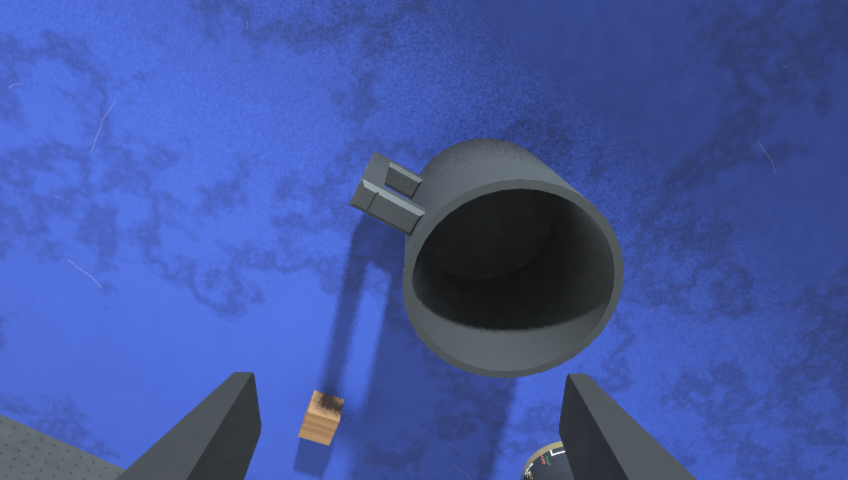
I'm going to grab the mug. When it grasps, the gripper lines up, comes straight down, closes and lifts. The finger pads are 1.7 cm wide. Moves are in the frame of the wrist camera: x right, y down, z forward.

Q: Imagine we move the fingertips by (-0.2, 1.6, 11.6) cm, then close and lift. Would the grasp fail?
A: Yes

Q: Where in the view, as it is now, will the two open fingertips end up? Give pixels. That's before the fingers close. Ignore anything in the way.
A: (339, 350) and (486, 351)

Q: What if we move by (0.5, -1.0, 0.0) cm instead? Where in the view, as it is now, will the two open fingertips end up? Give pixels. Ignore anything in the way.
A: (282, 355) and (586, 357)

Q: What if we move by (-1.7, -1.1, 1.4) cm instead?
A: (211, 338) and (482, 339)

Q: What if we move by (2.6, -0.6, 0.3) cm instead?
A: (371, 373) and (666, 374)

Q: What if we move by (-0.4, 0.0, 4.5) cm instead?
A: (294, 353) and (509, 354)
